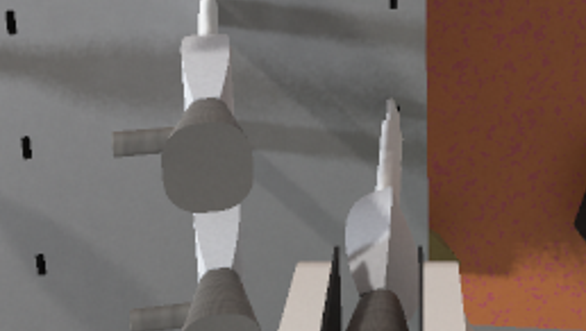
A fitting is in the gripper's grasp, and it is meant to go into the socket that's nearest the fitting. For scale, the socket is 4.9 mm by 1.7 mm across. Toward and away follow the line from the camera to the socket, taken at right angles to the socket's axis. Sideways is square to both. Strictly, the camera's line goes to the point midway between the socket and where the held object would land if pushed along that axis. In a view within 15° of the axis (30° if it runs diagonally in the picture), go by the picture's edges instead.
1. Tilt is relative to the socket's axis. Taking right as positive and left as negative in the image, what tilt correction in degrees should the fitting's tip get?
-11°
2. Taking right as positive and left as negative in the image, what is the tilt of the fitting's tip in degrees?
11°
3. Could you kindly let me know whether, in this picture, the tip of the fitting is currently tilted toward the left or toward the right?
The tip is tilted toward the right.
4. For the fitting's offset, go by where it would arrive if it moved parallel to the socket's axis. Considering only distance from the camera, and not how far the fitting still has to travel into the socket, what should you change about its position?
Move it farther from the camera
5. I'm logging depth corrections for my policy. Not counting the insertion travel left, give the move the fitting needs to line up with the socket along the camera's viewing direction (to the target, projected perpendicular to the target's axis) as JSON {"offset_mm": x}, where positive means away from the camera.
{"offset_mm": 2.2}
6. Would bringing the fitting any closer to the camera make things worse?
Yes
